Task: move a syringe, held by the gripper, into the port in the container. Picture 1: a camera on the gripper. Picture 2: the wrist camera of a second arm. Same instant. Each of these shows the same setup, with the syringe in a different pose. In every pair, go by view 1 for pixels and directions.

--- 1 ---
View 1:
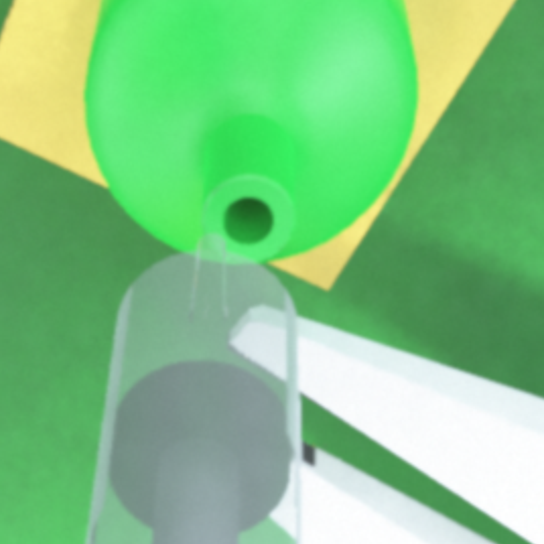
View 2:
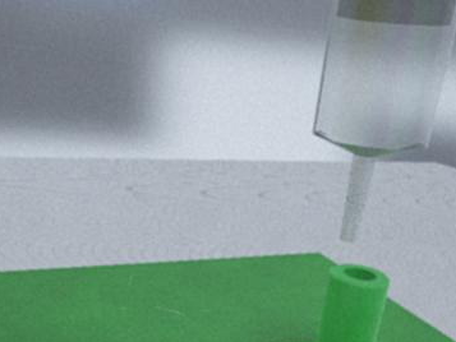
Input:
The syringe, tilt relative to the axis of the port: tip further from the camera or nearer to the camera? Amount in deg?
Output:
0°
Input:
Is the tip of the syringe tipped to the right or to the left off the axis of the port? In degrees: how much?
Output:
0°
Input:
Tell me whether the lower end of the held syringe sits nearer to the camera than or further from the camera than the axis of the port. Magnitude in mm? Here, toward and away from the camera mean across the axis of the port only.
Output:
Further, 0.3 mm
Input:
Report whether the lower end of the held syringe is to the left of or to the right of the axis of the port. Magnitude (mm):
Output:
Left, 4.6 mm
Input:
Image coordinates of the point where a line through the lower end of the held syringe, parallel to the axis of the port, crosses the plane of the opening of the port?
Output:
x=212, y=222
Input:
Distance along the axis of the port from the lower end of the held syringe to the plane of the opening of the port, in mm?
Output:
5.9 mm

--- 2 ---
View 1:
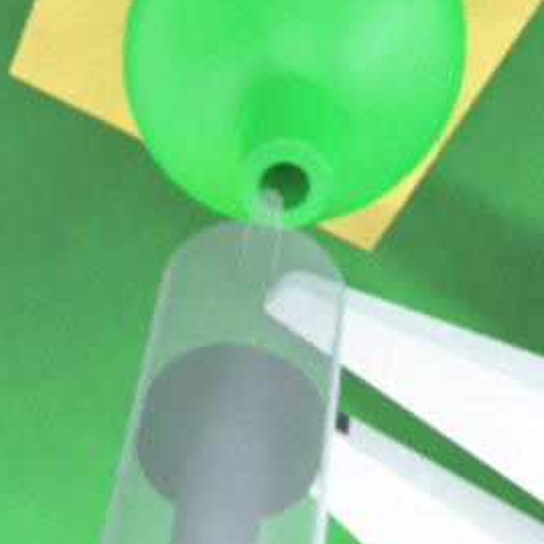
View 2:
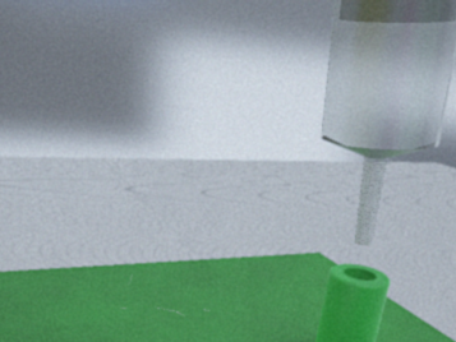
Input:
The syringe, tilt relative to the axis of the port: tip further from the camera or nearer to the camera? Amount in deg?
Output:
Nearer, 3°
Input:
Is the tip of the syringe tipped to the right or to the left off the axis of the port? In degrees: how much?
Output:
Right, 3°
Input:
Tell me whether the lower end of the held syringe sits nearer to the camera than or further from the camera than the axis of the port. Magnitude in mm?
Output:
Nearer, 1.2 mm
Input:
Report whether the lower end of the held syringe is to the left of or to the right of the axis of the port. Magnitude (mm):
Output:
Left, 1.8 mm
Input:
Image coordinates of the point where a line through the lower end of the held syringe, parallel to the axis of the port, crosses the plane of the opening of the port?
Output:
x=270, y=177
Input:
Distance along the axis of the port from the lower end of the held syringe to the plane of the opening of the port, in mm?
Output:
6.0 mm

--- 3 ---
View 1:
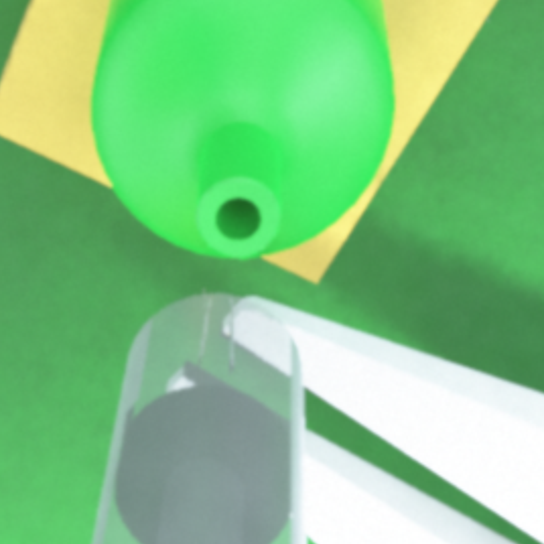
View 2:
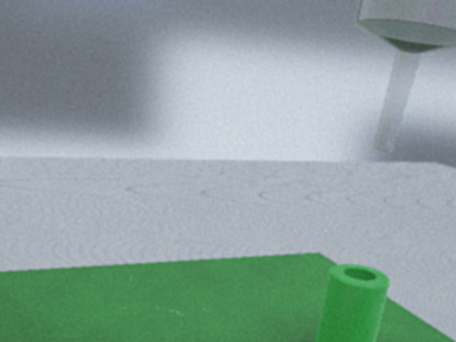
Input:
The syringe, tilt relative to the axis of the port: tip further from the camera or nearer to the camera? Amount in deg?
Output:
Further, 7°
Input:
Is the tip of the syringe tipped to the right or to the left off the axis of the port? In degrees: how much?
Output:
Right, 1°
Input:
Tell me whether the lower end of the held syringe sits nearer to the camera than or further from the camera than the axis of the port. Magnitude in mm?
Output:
Nearer, 0.8 mm
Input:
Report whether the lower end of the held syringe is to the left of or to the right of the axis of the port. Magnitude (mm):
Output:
Left, 2.0 mm
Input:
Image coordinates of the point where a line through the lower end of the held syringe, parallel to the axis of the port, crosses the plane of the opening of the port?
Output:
x=224, y=213
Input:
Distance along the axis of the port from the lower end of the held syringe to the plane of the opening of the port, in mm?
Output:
24.6 mm
